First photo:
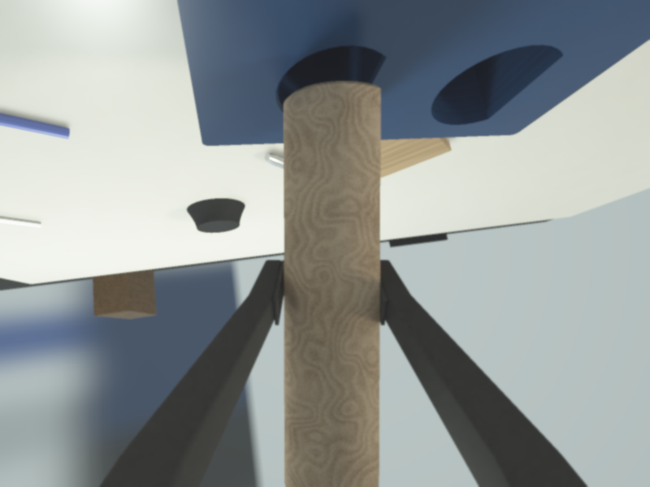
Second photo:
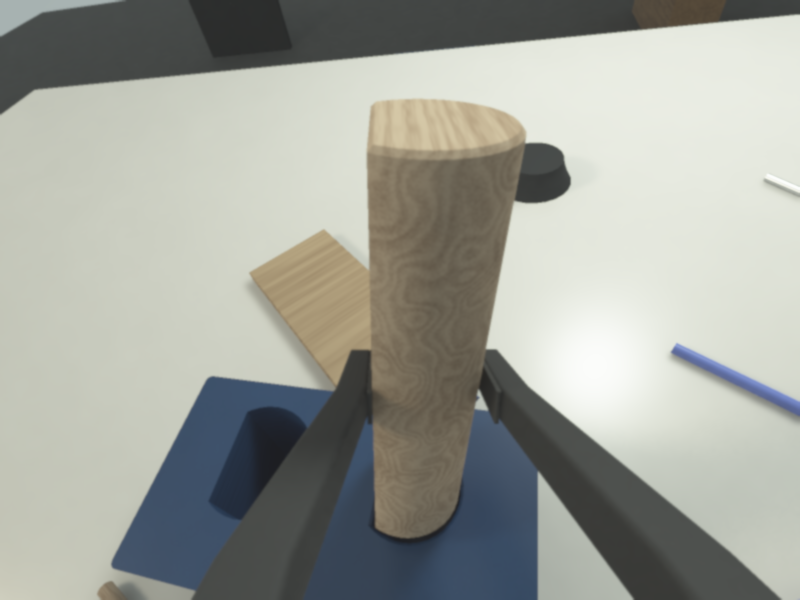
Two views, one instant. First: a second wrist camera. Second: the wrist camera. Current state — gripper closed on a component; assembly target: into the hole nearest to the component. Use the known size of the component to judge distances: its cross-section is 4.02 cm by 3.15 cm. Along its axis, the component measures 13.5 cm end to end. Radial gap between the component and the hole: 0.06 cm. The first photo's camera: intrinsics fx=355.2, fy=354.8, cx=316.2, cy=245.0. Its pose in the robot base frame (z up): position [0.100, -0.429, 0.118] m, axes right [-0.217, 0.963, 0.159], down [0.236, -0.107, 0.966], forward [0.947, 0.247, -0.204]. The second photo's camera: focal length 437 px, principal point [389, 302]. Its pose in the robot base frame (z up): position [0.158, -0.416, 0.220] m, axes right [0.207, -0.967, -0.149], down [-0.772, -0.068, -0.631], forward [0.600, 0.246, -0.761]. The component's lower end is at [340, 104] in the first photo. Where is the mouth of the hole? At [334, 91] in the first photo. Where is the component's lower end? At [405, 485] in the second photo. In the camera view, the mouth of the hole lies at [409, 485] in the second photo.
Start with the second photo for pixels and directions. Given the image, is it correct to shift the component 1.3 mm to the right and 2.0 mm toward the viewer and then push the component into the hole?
No. That move goes the wrong way. Swing the component's rear end 13° to the left and 10° toward the viewer, pivoting on its tip. Twist it 14° clockwise, as seen from its rear end. Shift the component 1.3 mm to the right and 2.0 mm away from the viewer. Then push it straight in.
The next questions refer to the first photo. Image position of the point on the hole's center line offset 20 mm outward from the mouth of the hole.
[344, 140]
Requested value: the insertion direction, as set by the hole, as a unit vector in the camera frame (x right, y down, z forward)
[-0.16, -0.97, 0.20]
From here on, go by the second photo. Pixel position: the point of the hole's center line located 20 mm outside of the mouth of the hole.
[402, 468]
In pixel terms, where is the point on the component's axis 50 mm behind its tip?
[410, 399]
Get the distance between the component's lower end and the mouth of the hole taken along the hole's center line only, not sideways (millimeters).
7.1 mm
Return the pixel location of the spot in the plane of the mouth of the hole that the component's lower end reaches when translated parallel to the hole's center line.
[408, 491]
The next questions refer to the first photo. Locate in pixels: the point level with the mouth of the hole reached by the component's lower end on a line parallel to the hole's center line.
[336, 86]
